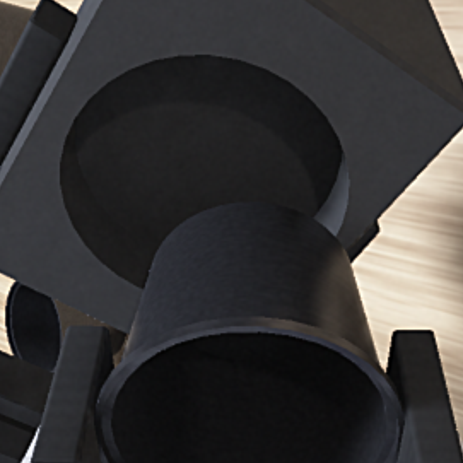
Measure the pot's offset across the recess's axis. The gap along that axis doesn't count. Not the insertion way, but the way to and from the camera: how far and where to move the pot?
17.6 mm closer to the camera

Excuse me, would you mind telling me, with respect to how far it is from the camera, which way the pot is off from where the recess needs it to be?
Too far from the camera

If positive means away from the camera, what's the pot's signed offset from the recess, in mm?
+17.6 mm

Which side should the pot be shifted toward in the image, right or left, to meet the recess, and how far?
Left, 9.6 mm
